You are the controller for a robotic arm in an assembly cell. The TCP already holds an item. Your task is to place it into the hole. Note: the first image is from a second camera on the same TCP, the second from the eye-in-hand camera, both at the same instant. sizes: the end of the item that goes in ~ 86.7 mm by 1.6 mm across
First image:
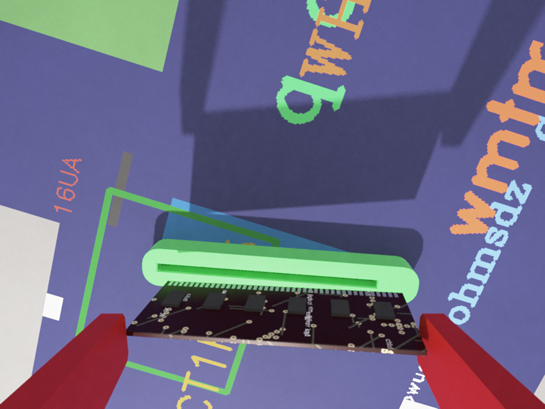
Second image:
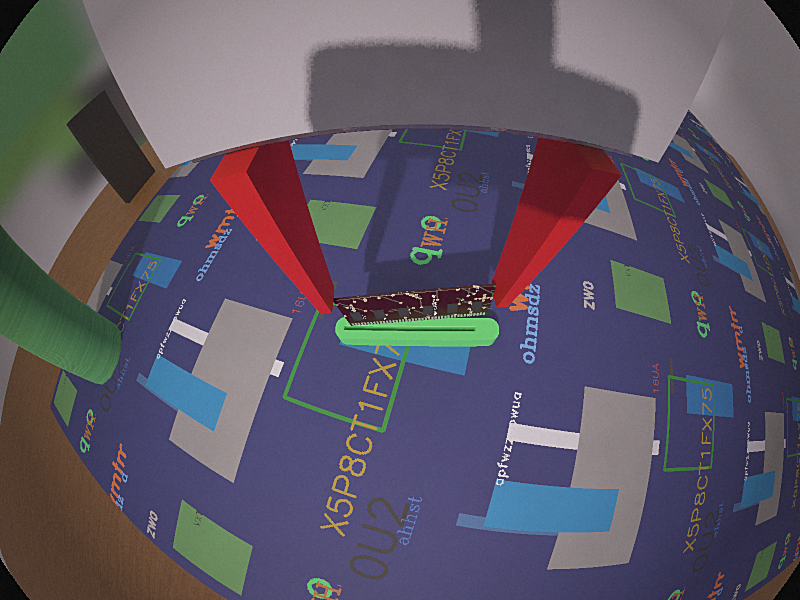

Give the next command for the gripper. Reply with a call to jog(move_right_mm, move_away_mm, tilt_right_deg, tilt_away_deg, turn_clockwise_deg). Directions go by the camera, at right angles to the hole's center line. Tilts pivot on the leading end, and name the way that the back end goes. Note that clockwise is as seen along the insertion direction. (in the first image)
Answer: jog(-6.0, 1.0, 4, 0, 4)
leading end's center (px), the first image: (281, 288)
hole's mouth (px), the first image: (266, 275)
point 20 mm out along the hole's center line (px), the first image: (263, 299)
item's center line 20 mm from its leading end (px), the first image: (275, 315)
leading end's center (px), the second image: (418, 319)
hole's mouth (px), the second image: (409, 328)
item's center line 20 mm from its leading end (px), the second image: (415, 305)
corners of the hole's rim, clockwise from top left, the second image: (345, 325), (474, 326), (474, 330), (345, 329)
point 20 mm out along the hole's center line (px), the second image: (408, 315)
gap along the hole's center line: 12.4 mm
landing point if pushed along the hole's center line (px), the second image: (418, 327)
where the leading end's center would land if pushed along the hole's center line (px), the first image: (281, 274)
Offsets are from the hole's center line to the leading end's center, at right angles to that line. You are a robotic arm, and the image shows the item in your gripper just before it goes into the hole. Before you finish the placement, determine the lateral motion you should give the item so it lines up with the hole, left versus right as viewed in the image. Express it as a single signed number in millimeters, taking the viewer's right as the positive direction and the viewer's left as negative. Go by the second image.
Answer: -6.1 mm
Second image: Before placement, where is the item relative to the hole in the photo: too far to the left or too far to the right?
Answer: It's too far to the right.
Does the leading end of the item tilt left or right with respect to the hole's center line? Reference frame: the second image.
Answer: right
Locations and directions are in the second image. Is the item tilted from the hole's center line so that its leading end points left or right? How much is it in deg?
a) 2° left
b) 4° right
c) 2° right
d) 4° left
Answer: b
